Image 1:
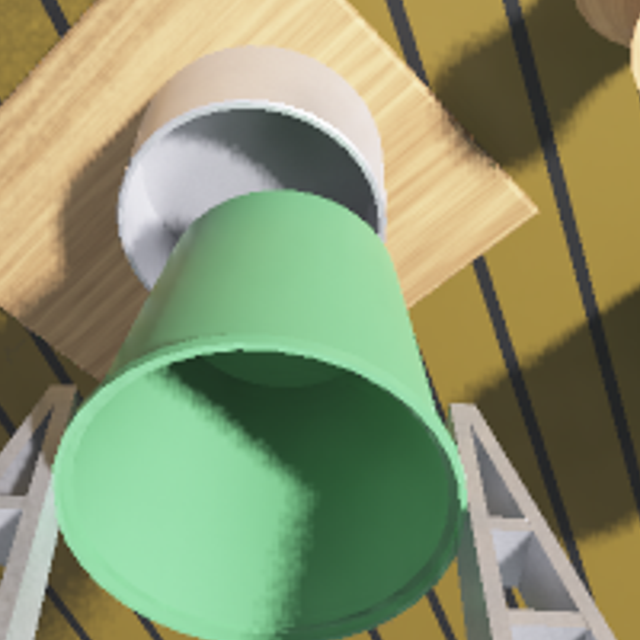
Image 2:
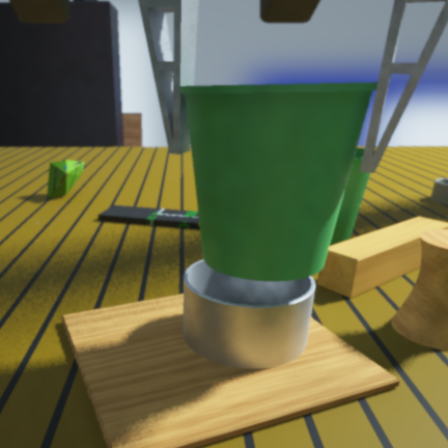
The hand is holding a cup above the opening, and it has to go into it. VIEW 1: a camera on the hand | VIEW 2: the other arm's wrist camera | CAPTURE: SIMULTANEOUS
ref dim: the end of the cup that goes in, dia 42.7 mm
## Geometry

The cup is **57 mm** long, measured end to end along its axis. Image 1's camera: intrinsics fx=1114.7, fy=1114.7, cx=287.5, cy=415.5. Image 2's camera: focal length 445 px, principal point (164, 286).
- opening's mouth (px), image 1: (251, 229)
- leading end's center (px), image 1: (281, 295)
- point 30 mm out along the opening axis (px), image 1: (239, 319)
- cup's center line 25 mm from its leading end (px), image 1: (272, 377)
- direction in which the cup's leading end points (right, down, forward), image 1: [0.05, -0.63, 0.78]
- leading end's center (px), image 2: (262, 258)
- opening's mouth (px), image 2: (247, 277)
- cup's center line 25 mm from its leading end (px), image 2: (267, 188)
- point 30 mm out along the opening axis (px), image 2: (253, 201)
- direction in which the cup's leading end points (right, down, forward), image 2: [0.02, 0.91, 0.41]
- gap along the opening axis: 11 mm
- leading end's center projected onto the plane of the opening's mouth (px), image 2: (259, 286)
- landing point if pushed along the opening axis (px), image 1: (284, 262)

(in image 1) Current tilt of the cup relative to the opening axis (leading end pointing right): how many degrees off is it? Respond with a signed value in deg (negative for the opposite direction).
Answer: 0.8

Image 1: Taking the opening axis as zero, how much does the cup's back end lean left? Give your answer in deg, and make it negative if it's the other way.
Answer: 0.8

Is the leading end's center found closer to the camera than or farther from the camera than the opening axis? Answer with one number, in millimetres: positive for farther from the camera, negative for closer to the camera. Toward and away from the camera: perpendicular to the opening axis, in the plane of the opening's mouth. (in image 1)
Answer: 6

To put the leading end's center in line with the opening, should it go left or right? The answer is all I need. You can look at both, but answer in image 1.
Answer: left

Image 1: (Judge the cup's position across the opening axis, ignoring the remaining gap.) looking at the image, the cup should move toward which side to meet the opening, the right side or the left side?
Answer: the left side
